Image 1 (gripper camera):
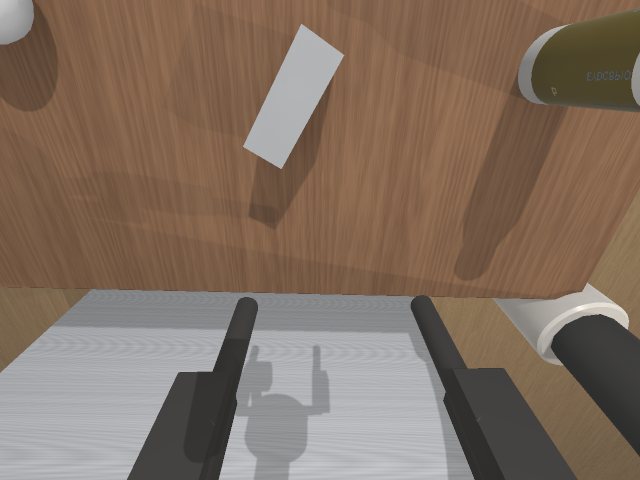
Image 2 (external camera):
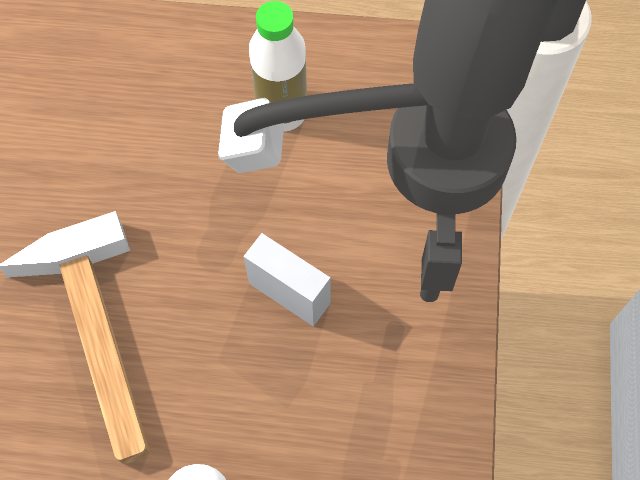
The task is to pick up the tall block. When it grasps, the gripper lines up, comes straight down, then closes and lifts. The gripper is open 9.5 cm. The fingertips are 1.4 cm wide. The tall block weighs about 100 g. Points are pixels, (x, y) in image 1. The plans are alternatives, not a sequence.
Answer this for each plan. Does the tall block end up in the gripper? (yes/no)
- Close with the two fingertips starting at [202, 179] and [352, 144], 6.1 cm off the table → no
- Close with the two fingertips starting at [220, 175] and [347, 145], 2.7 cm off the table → no
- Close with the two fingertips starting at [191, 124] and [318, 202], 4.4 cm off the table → no
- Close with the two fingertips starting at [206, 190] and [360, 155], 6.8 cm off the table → no
